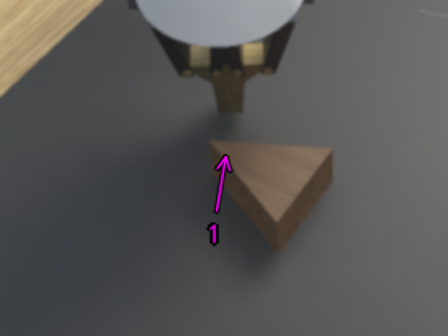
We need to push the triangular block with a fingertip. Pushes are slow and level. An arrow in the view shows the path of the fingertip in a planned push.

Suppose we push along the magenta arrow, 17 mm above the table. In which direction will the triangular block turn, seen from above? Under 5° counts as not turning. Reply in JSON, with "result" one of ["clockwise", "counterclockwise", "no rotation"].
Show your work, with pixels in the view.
The push goes from [216, 211] to [225, 157].
In the view, it goes mostly up.
The center of mass is at [273, 186]. Projected to the push's height, it's at [273, 181].
The push's line passes left of the center of mass.
Pushing up, left of the center of mass, turns it clockwise.
Answer: {"result": "clockwise"}
